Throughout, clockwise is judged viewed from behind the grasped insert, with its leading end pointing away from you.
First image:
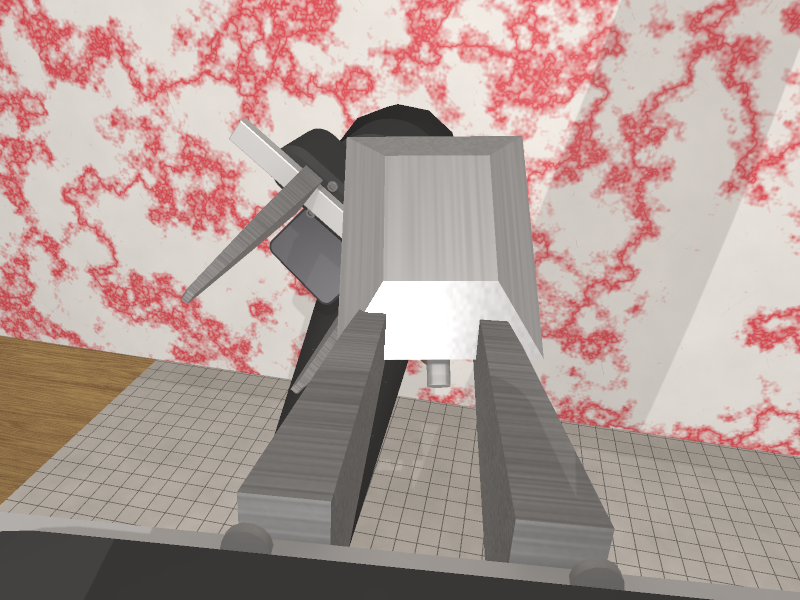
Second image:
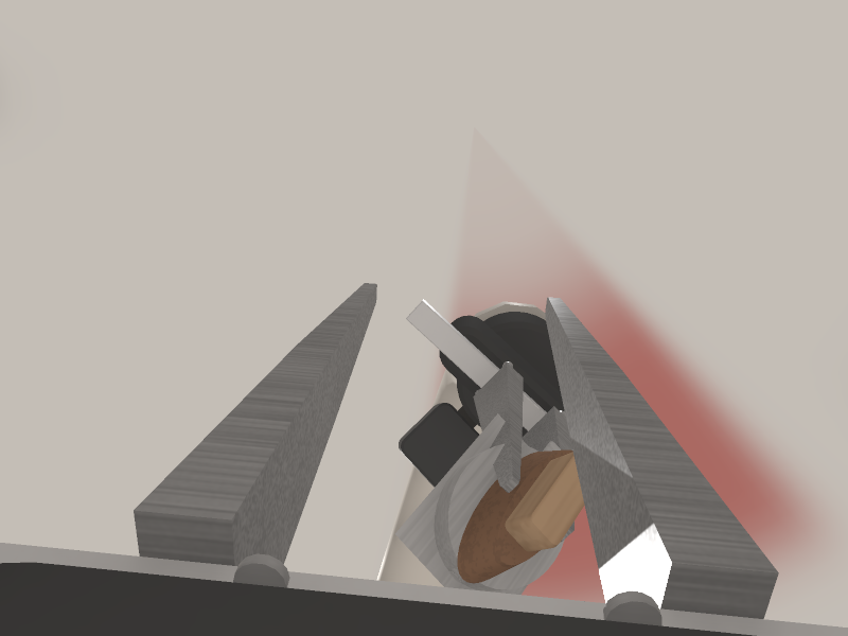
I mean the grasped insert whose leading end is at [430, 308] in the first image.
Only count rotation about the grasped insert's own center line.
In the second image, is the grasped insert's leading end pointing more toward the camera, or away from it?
Toward
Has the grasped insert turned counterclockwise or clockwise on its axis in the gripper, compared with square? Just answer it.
Counterclockwise
